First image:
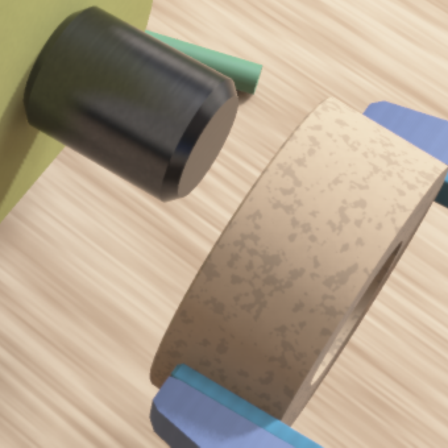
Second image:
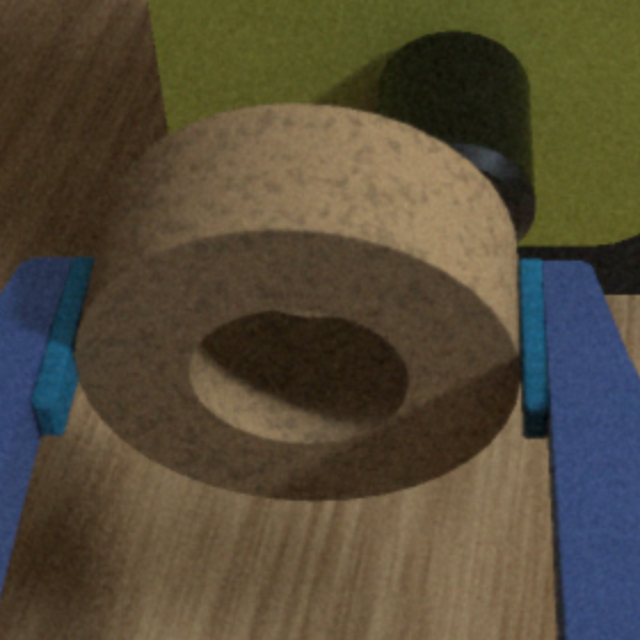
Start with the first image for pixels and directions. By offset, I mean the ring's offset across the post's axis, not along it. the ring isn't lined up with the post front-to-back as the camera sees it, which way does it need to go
back, away from the camera

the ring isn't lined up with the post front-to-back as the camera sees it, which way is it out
forward, toward the camera

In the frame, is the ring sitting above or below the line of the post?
Below

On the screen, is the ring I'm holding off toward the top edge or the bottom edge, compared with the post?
bottom

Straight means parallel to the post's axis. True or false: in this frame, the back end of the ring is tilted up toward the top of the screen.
False

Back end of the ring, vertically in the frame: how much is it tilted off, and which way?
3°, down

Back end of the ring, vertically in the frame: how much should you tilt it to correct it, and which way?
3°, up

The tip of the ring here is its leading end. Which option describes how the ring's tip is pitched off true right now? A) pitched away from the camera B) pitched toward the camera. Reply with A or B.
B

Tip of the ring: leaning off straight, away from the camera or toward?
Toward

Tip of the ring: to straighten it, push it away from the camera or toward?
Away
